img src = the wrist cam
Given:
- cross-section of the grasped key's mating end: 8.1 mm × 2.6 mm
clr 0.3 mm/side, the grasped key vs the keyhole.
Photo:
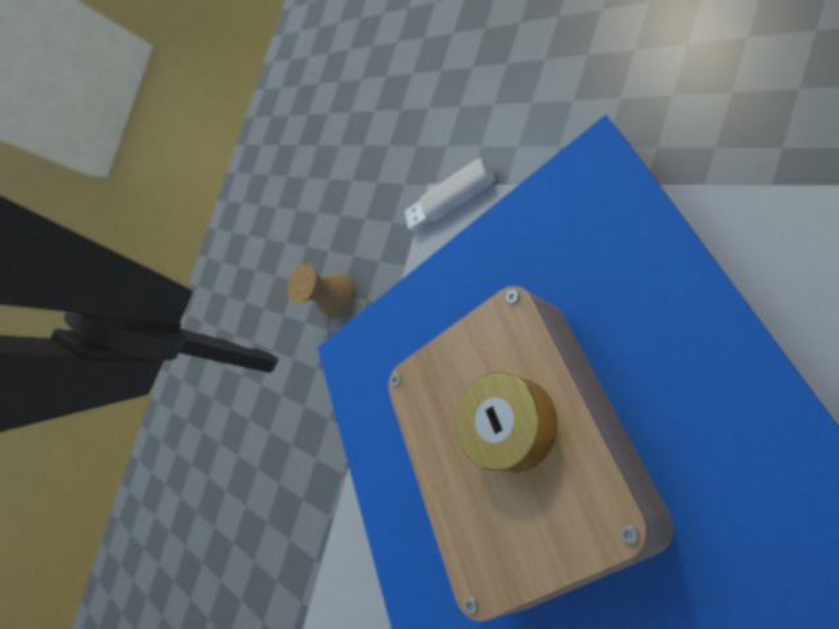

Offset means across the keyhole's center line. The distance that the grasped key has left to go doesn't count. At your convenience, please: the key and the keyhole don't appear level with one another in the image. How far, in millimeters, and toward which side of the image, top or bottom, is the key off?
Toward the top, 2.7 mm
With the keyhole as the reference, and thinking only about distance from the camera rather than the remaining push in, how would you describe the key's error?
Further from the camera than the target
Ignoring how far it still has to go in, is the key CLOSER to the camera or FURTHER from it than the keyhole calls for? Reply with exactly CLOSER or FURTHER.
FURTHER
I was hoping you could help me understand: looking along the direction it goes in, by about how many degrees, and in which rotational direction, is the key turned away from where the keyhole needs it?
36° counterclockwise
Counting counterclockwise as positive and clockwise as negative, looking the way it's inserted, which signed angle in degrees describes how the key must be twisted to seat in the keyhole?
-36°
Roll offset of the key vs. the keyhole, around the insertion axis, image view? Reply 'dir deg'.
ccw 36
